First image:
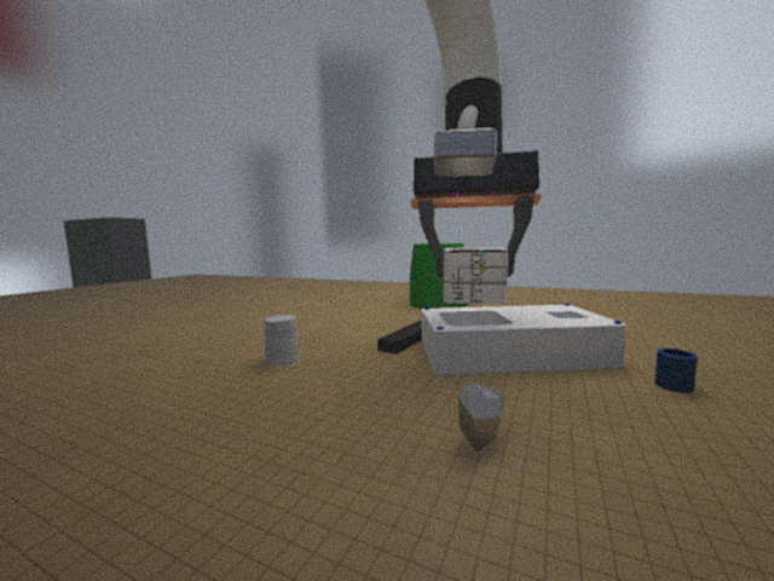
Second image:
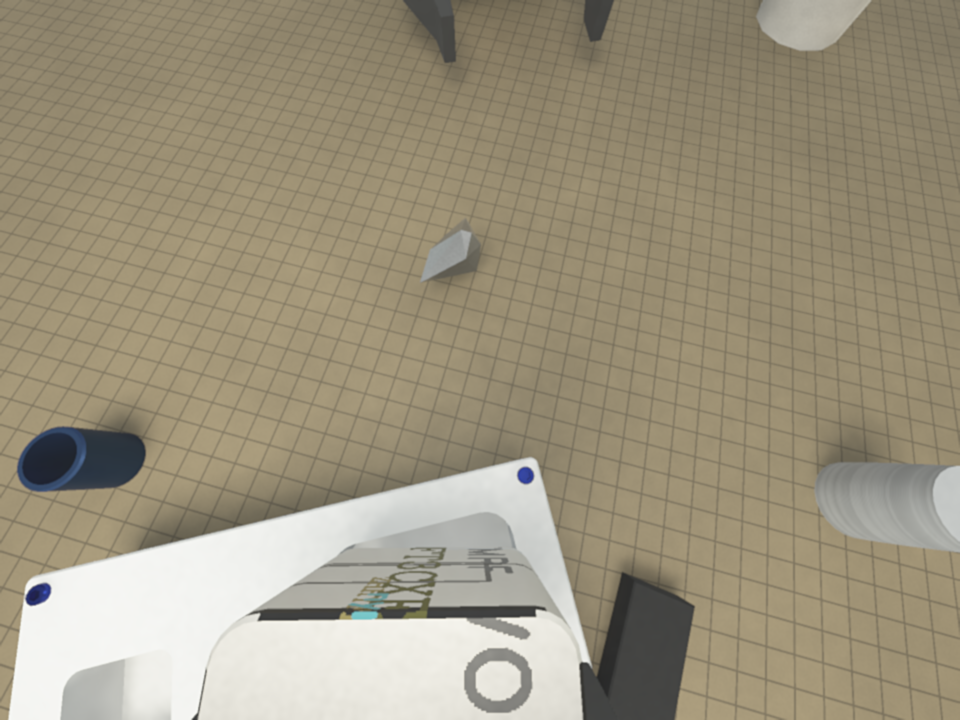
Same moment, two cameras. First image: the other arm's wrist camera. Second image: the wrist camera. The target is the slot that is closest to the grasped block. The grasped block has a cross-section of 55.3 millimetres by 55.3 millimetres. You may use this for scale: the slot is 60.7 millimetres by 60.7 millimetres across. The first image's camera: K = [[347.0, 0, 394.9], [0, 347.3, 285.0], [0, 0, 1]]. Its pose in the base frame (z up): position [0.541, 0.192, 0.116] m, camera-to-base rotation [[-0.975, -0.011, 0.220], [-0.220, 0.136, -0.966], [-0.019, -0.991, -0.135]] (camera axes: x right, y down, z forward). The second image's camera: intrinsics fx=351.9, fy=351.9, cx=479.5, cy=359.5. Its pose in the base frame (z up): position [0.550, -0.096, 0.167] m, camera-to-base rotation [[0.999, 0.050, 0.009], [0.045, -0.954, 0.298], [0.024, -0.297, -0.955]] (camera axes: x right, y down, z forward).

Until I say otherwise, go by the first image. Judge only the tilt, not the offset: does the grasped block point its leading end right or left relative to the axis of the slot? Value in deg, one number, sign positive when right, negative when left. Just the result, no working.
0.1

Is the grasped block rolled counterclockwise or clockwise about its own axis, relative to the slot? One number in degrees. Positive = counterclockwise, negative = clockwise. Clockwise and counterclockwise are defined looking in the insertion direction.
-12.7

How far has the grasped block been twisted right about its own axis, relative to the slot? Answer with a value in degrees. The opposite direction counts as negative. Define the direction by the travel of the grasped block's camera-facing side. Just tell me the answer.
-12.7
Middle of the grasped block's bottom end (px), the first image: (473, 298)
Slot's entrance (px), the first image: (473, 317)
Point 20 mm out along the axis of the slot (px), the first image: (473, 297)
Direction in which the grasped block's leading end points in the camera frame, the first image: [0.02, 0.99, 0.13]
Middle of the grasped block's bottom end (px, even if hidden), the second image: (427, 666)
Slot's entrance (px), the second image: (435, 633)
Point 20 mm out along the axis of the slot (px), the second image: (427, 668)
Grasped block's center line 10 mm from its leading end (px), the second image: (422, 690)
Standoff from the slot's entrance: 19.0 mm
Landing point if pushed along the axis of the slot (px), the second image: (435, 633)
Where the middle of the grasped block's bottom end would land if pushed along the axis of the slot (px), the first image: (473, 317)
